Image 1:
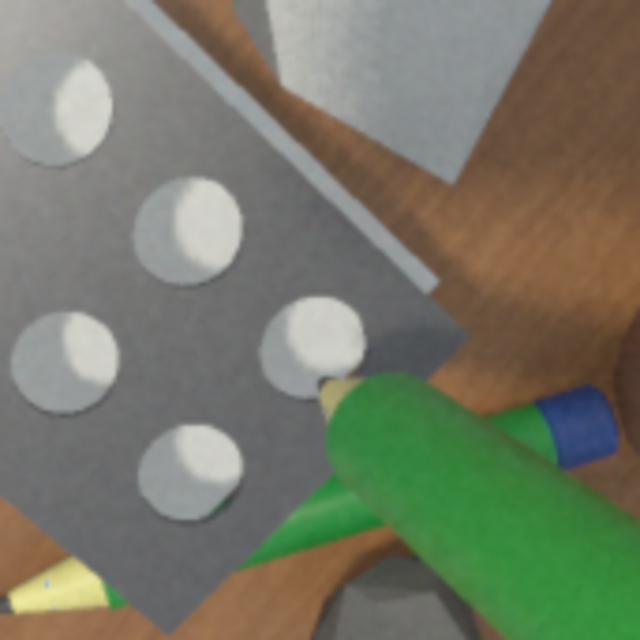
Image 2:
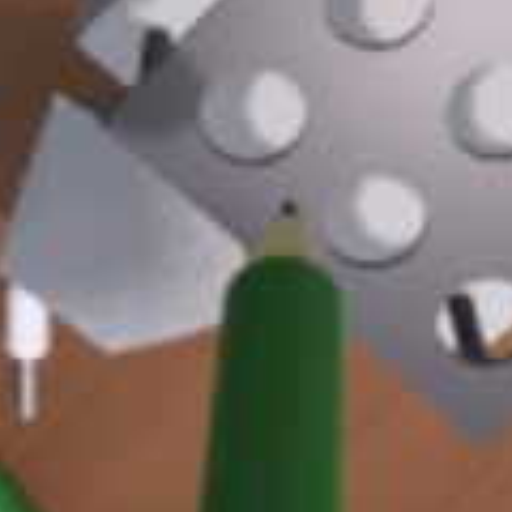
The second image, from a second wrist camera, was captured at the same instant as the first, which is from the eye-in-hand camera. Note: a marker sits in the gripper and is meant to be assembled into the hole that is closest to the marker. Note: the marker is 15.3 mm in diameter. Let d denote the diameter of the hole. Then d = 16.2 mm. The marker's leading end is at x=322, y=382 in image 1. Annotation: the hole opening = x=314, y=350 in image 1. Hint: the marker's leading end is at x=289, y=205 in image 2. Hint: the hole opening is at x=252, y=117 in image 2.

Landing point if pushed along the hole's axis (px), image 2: x=284, y=132
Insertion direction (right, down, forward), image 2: [0.06, -0.44, 0.89]
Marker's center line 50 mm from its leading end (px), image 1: x=474, y=503
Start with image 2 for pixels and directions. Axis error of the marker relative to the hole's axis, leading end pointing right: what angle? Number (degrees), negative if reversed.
3.6
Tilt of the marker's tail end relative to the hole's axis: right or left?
Left
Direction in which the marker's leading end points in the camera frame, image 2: [0.12, -0.48, 0.87]
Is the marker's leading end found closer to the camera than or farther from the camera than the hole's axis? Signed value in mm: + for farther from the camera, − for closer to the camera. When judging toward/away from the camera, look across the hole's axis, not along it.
2.8
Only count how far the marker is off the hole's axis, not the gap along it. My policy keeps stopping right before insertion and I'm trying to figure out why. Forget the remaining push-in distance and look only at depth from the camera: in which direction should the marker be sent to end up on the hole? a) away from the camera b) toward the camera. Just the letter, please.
b
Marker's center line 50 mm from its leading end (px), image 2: x=276, y=428
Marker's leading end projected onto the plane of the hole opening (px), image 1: x=282, y=334
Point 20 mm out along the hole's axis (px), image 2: x=253, y=176
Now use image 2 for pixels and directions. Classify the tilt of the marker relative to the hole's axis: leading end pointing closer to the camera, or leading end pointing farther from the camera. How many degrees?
Closer, 2.5°
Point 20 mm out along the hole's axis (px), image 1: x=350, y=390
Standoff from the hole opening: 24.1 mm
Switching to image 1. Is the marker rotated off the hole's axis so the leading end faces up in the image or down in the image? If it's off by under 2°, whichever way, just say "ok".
Down
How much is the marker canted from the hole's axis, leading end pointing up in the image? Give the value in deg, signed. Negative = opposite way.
-2.8
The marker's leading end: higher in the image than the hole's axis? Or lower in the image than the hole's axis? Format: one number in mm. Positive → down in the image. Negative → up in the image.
-2.4
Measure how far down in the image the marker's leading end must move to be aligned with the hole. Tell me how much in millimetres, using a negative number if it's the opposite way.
2.4
